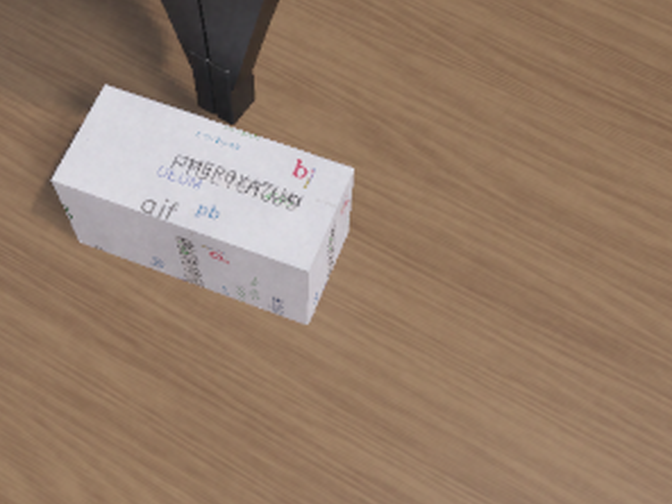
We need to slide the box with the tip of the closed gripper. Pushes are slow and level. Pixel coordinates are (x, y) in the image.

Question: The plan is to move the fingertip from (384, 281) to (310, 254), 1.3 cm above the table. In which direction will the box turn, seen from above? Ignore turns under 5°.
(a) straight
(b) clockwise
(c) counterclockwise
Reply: a
